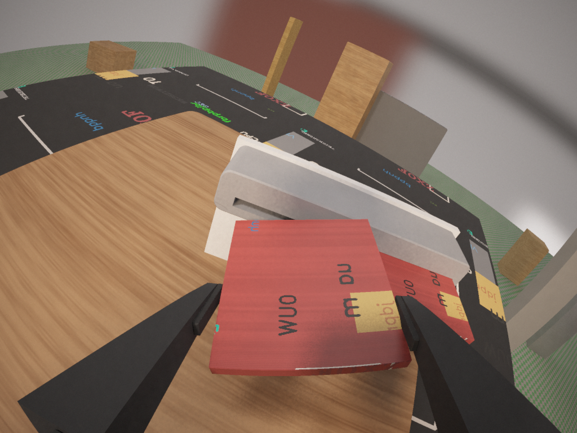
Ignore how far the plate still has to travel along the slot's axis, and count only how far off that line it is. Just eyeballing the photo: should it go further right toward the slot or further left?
It should go further left.
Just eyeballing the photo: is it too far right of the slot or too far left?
It's too far right.
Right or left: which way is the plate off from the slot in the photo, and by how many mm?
Right, 4 mm
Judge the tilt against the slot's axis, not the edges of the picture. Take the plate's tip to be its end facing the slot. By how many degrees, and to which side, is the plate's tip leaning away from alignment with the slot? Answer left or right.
6 degrees, left
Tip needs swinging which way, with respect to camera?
Away from the camera.
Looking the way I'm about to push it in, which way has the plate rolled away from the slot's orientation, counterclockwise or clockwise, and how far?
Counterclockwise, 21°.
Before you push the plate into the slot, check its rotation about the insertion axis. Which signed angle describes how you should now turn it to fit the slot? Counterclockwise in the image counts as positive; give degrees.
-21°
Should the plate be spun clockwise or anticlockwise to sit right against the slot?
clockwise
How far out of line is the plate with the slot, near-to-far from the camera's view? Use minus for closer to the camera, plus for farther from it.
-4 mm
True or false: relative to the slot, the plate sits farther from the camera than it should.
False
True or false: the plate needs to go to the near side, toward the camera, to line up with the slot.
False
